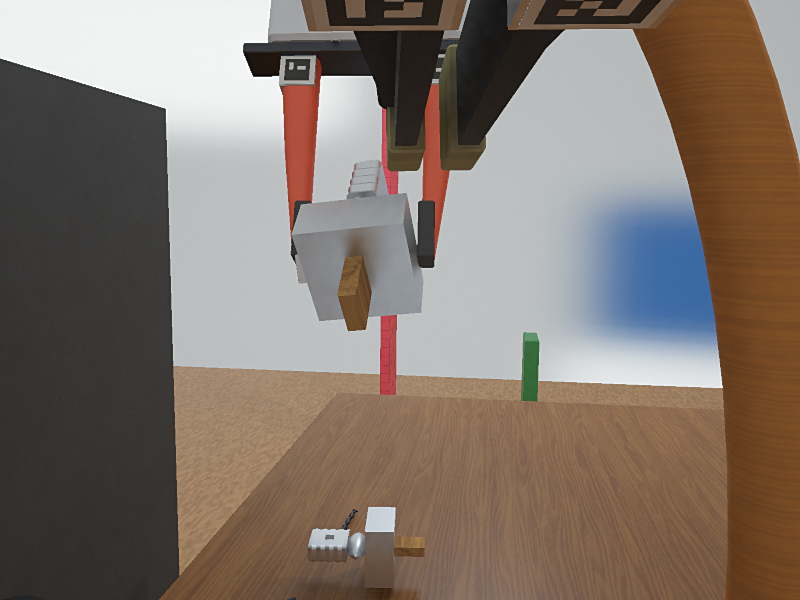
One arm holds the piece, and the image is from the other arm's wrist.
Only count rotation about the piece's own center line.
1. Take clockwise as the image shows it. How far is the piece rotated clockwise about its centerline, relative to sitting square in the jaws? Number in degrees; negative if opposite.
-8
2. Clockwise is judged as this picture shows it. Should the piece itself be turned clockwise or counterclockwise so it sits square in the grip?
clockwise
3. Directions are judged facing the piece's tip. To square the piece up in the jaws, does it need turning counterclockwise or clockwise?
clockwise
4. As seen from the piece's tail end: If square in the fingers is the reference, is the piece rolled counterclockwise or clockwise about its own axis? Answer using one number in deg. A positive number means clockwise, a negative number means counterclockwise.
8
